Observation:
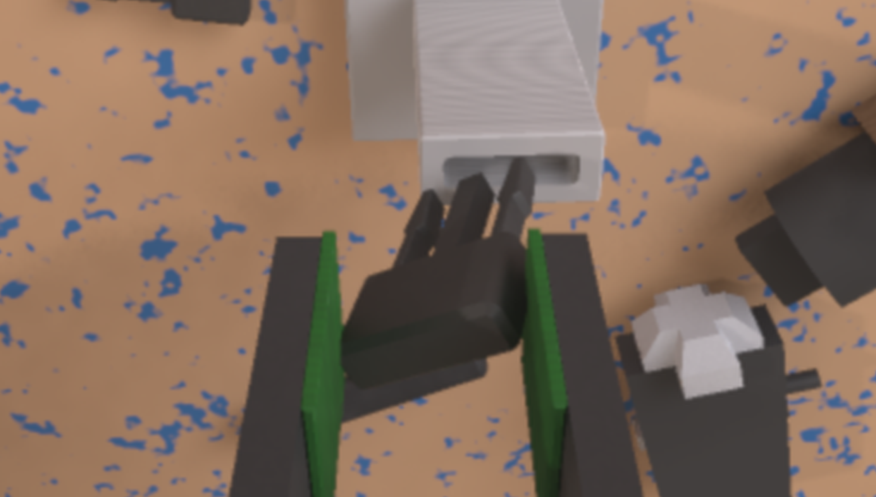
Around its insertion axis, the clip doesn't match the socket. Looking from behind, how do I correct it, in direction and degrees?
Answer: Clockwise by 29°
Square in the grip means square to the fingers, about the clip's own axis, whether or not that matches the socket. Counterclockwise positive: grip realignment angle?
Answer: -29°
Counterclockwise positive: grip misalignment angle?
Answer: +29°
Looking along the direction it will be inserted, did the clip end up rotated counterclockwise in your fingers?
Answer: Yes
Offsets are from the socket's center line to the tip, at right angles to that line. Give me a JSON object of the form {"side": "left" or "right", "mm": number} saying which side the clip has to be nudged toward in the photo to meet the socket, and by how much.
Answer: {"side": "right", "mm": 4.8}
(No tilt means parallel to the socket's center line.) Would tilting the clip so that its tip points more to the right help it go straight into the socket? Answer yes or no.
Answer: no
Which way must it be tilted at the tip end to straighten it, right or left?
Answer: left
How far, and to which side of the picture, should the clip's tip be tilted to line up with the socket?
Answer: 15° to the left
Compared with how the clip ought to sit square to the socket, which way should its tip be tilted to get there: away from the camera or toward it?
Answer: Toward it
